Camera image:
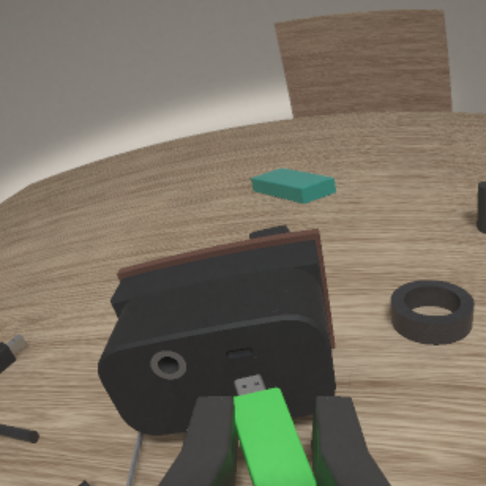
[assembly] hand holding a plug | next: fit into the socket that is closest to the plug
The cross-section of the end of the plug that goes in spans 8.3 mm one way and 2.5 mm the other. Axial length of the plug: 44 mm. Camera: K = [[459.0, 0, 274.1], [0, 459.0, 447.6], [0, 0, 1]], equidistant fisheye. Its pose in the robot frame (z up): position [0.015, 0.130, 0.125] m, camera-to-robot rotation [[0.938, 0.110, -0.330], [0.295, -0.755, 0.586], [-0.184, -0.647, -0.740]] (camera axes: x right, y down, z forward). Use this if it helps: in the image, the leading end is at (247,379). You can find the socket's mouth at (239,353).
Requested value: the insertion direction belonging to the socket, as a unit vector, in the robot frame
[-0.30, 0.95, 0.00]

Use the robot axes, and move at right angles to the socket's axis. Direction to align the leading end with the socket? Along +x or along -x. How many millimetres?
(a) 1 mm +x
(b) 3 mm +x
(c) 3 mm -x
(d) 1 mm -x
c

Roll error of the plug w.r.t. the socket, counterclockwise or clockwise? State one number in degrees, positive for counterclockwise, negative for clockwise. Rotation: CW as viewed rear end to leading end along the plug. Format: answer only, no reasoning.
-11

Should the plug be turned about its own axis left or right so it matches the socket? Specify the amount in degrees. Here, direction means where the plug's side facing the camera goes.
Left, 11°

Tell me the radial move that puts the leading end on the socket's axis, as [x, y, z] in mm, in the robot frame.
[-2.6, -0.8, 1.3]

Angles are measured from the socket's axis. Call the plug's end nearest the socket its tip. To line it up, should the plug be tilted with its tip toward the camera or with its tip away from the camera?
Tilt it 10° with its tip away from the camera.

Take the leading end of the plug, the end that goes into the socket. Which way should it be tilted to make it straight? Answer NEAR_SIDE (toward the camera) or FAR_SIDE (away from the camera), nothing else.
FAR_SIDE

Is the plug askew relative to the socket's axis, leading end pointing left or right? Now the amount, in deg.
Left, 18°

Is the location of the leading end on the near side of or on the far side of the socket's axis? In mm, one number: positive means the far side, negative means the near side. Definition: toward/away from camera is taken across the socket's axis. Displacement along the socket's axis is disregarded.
0

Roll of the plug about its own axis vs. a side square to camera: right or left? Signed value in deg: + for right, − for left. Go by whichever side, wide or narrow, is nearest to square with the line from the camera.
11
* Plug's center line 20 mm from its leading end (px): (267,435)
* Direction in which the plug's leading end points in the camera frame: [-0.29, -0.83, 0.47]
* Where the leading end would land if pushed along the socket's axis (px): (249,355)
